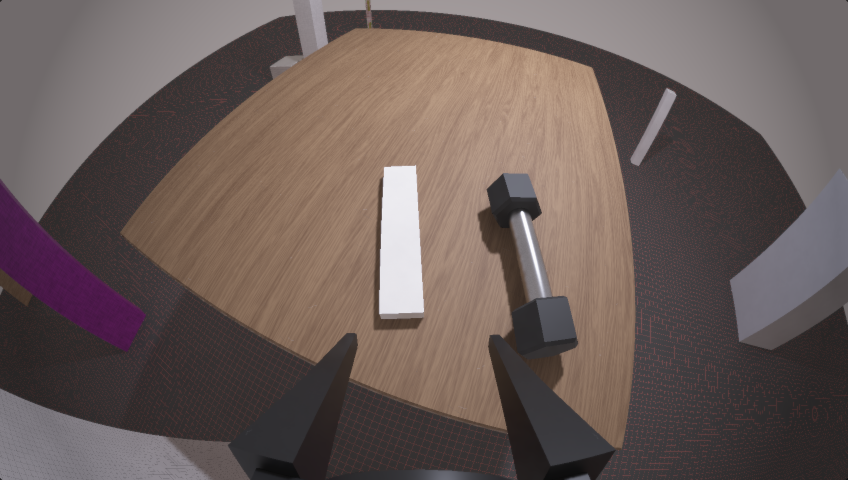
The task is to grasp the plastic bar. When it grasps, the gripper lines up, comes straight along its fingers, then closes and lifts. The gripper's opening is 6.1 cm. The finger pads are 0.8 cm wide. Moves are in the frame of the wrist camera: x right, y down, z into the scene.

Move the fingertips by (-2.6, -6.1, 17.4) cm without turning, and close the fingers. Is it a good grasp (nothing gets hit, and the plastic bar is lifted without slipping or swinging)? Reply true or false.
true

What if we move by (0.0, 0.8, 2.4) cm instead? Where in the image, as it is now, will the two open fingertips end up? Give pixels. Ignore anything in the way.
(368, 338) and (479, 339)

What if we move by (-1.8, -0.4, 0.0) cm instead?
(319, 329) and (449, 334)
